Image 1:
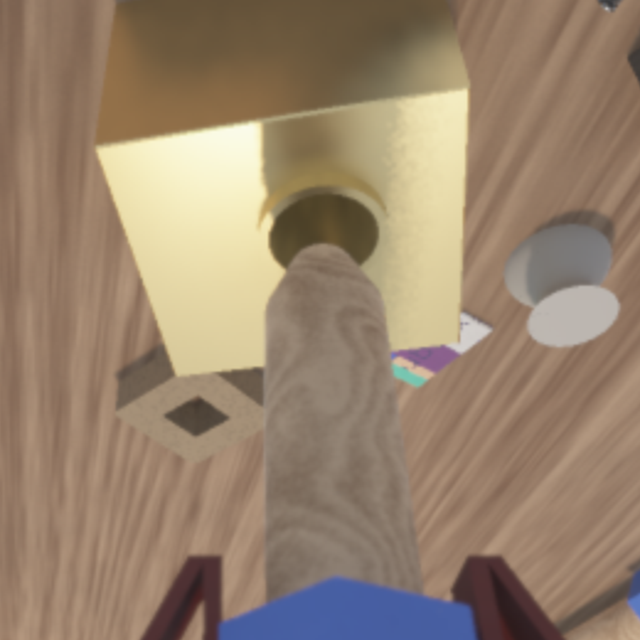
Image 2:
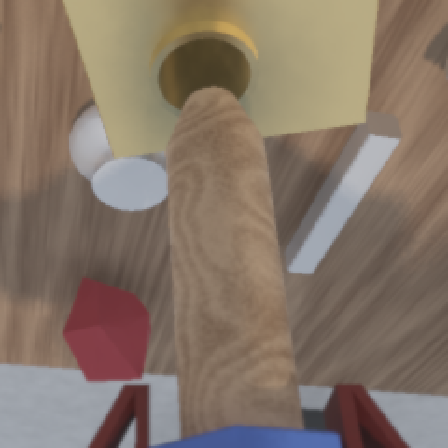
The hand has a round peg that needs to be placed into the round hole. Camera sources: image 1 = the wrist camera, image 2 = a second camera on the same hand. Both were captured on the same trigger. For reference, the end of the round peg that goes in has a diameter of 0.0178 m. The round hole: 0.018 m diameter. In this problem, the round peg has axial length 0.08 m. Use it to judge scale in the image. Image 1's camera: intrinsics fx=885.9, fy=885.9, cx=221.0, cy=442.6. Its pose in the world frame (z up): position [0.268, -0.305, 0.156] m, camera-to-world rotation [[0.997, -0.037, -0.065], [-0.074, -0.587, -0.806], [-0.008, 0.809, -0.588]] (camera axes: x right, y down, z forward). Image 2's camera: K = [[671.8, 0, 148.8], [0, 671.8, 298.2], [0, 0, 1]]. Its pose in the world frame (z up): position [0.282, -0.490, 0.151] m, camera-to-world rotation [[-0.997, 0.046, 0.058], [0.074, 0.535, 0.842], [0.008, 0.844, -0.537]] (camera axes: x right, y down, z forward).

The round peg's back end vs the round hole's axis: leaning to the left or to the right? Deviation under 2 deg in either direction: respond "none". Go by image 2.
none
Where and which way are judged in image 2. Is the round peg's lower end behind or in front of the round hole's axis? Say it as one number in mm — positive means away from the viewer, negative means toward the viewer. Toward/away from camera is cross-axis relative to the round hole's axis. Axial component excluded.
0.4
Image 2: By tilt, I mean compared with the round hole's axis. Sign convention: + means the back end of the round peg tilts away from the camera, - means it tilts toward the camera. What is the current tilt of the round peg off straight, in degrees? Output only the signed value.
+5.3
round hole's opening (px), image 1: x=323, y=238
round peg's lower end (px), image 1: x=321, y=269
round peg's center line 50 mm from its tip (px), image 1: x=339, y=530
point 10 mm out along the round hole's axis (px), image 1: x=327, y=282
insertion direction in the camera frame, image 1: [0.01, -0.81, 0.59]
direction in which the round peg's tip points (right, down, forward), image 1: [0.03, -0.75, 0.66]
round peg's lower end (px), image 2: x=210, y=106
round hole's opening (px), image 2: x=204, y=78
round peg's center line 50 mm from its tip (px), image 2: x=234, y=353
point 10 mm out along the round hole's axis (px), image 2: x=207, y=114
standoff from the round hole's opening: 7.5 mm
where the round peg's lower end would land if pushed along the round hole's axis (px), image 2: x=208, y=79
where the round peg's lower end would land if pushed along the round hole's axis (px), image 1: x=318, y=237
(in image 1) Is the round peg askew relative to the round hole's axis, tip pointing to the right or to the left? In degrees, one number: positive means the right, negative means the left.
0.5
